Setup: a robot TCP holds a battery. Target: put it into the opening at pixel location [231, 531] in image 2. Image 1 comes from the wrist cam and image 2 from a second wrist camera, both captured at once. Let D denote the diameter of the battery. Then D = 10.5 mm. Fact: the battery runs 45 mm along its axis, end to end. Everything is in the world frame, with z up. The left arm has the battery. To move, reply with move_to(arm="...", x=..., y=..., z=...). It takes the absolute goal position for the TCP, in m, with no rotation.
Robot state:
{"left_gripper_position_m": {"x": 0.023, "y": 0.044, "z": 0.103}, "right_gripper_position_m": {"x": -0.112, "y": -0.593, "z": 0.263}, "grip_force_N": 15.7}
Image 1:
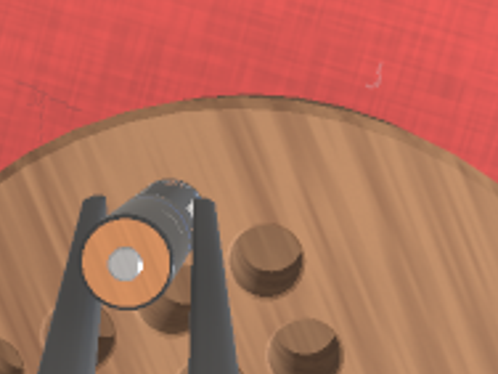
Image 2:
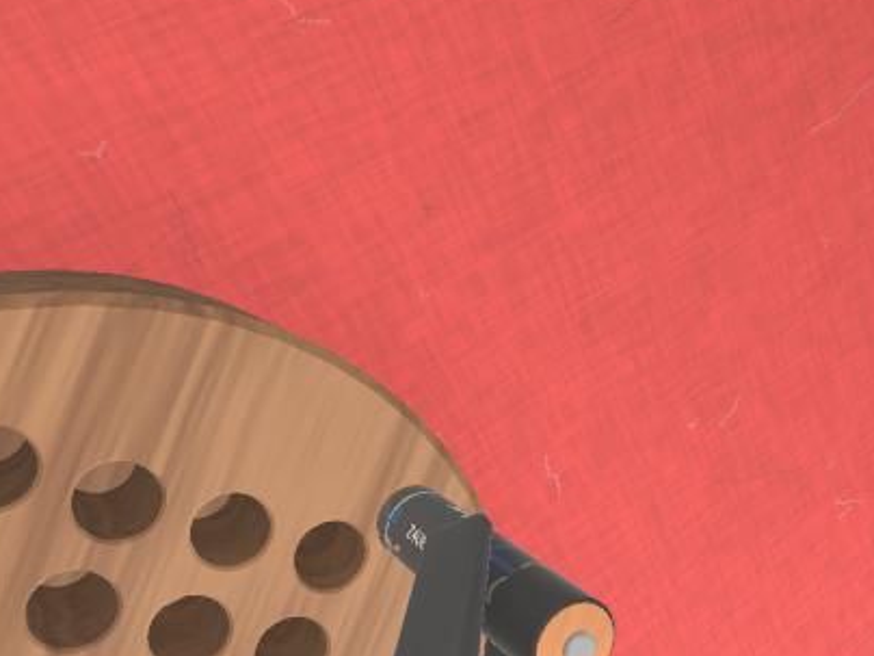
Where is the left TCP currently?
{"x": 0.023, "y": 0.044, "z": 0.103}
